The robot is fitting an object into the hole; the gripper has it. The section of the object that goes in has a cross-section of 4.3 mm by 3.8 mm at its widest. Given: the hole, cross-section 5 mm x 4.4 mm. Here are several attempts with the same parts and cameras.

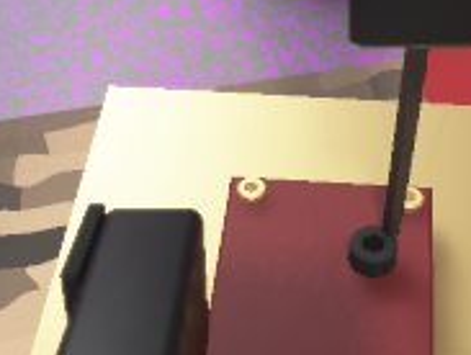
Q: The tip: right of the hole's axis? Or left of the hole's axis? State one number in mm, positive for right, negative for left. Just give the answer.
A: 3

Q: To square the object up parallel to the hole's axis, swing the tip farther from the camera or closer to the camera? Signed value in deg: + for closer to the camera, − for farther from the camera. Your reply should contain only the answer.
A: -1.1

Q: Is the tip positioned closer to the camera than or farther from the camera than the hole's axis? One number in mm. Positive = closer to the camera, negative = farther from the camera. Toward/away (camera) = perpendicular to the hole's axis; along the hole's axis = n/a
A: -4

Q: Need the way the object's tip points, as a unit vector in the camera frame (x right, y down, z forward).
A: [0.01, 0.59, 0.81]

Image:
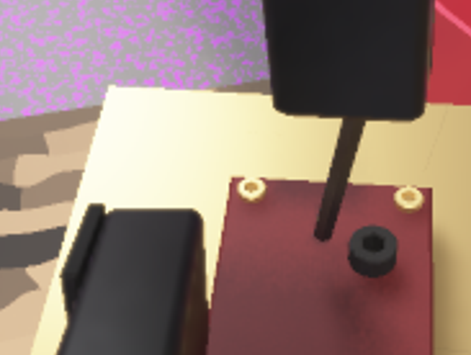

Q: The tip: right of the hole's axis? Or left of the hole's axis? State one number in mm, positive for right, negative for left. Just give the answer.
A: -11

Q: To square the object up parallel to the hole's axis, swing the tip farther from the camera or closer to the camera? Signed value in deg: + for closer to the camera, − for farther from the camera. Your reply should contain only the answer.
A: 9.8

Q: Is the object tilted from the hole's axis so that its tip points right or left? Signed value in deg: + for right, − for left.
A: -6.7

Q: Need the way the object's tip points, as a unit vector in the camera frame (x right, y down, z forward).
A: [-0.08, 0.41, 0.91]

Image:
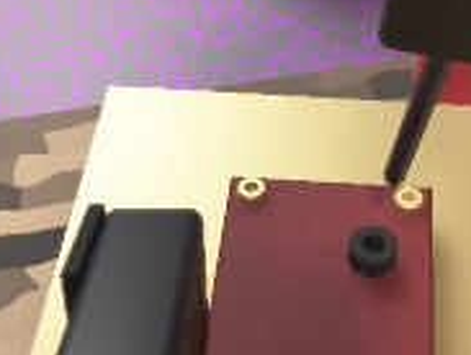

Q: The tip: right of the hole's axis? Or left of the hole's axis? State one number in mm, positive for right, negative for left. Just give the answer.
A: 2

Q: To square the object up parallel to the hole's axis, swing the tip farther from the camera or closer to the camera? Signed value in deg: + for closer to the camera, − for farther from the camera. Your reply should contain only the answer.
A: 13.0

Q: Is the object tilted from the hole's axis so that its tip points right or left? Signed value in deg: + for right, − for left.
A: -6.6

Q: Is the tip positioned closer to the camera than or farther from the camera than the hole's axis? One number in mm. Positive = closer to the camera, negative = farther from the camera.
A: -4

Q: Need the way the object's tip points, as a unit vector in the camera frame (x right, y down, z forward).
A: [-0.06, 0.36, 0.93]

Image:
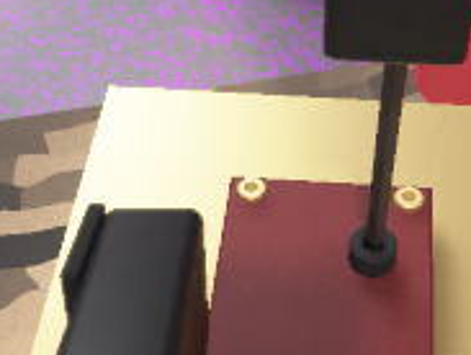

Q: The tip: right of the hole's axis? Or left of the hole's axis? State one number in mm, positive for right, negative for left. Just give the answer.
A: 0

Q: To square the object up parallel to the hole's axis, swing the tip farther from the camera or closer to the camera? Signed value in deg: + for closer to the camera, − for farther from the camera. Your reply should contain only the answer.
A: 0.0

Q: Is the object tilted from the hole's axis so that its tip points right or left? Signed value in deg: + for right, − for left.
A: 0.0

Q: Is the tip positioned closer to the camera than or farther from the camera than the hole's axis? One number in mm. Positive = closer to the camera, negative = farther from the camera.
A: 0

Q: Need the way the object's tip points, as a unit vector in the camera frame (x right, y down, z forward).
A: [0.01, 0.57, 0.82]

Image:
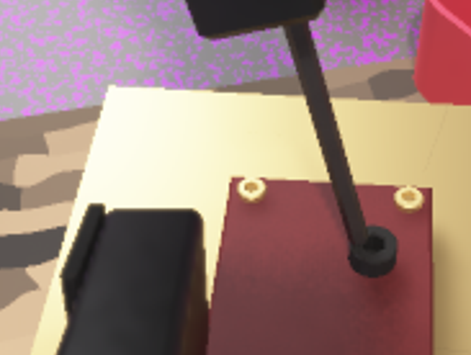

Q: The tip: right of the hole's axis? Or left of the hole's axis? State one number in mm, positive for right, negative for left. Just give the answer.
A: -3

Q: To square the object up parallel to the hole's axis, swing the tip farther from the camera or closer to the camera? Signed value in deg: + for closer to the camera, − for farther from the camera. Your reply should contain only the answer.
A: -7.6

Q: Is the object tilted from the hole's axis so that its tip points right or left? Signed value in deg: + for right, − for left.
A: 16.5

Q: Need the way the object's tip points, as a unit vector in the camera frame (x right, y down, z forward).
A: [0.28, 0.68, 0.68]

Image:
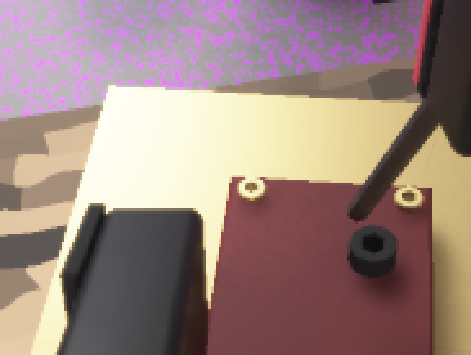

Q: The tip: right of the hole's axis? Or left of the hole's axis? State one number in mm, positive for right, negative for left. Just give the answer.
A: -4

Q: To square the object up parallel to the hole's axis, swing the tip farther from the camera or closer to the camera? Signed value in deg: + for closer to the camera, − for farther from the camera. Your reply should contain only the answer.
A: 15.1

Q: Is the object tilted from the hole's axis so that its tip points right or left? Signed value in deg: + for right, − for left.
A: -14.7

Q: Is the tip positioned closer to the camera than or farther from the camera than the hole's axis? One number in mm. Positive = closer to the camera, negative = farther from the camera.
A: 1

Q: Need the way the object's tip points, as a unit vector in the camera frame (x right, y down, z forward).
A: [-0.20, 0.30, 0.93]

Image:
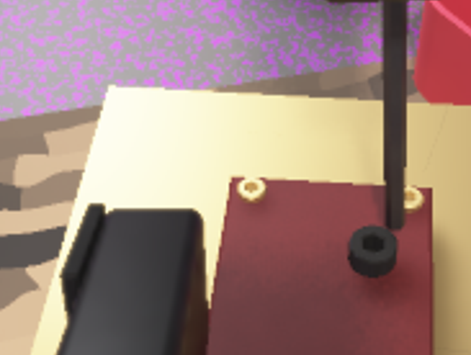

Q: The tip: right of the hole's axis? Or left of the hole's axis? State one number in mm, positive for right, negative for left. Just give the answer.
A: 4

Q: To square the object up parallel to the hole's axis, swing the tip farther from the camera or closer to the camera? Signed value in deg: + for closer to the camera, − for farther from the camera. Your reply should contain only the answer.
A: -8.4

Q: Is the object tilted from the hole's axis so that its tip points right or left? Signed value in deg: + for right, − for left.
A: 6.3

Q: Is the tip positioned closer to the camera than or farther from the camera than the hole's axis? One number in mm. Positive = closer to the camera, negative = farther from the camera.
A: -5

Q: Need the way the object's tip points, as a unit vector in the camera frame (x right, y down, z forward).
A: [0.10, 0.70, 0.71]
